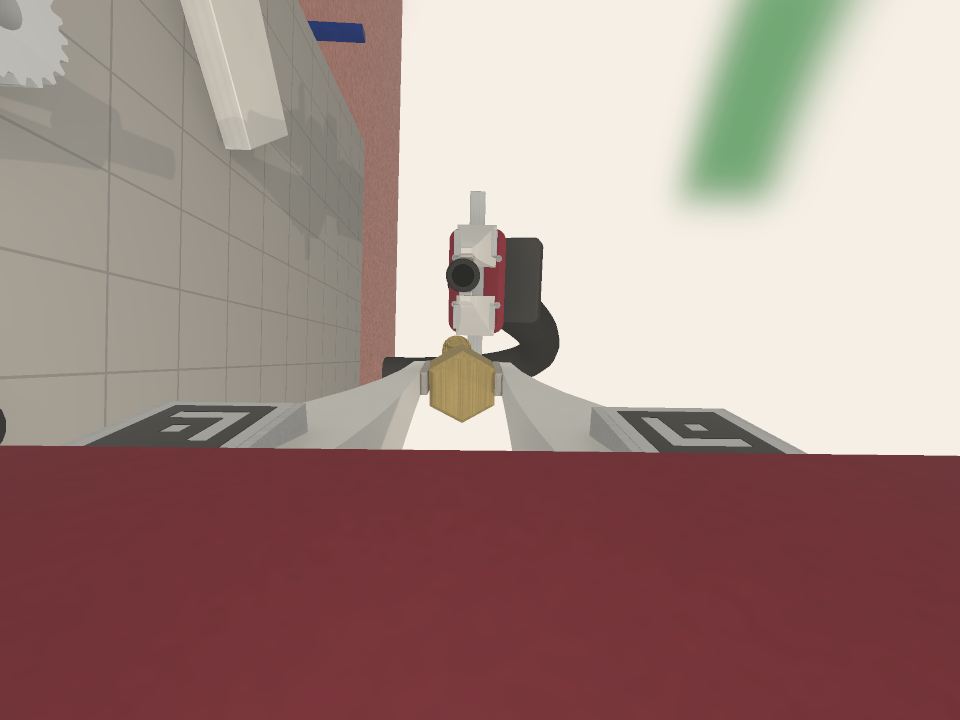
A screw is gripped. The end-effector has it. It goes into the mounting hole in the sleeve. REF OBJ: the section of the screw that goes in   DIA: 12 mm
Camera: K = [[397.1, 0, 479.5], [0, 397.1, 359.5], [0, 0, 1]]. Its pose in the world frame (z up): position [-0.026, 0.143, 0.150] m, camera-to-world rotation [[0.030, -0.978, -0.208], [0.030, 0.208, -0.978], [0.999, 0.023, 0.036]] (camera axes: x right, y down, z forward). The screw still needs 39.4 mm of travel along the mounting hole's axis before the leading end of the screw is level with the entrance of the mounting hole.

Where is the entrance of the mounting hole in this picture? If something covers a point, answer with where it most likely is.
[463, 275]
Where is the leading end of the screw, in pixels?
[456, 349]
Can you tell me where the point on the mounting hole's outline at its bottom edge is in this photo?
[463, 288]
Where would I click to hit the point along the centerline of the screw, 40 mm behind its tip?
[461, 379]
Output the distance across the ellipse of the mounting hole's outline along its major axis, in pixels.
26 px
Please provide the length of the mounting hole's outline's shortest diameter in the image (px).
25 px
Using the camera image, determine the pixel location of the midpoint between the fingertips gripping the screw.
[462, 370]
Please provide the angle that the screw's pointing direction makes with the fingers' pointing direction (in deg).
5 degrees
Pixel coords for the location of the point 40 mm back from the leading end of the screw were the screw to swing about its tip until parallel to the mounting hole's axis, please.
[456, 373]
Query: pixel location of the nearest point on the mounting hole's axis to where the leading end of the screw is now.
[465, 275]
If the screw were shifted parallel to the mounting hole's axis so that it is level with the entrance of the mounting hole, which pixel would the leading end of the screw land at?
[456, 334]
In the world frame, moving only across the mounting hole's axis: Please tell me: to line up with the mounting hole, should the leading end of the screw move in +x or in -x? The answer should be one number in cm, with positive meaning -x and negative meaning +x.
-2.9
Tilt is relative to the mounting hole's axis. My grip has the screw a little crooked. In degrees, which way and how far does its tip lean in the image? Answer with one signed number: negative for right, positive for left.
2°
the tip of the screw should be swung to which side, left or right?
right
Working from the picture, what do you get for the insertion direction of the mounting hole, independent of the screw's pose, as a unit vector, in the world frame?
[0.00, -1.00, -0.03]
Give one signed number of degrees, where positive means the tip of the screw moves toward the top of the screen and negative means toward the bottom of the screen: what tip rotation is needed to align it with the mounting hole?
-3
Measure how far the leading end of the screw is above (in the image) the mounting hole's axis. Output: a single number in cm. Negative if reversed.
-2.9
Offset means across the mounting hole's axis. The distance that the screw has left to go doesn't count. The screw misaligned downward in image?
Yes
